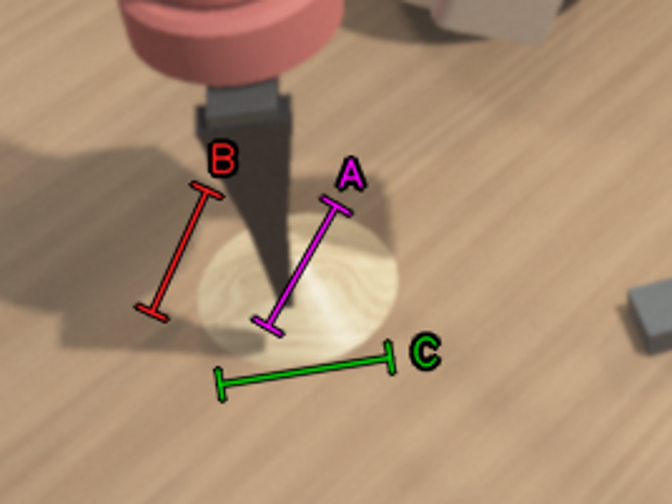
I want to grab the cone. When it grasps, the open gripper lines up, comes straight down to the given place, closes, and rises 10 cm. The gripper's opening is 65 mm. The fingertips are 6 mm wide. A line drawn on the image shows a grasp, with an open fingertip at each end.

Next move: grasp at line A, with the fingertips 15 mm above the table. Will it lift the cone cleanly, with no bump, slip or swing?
No
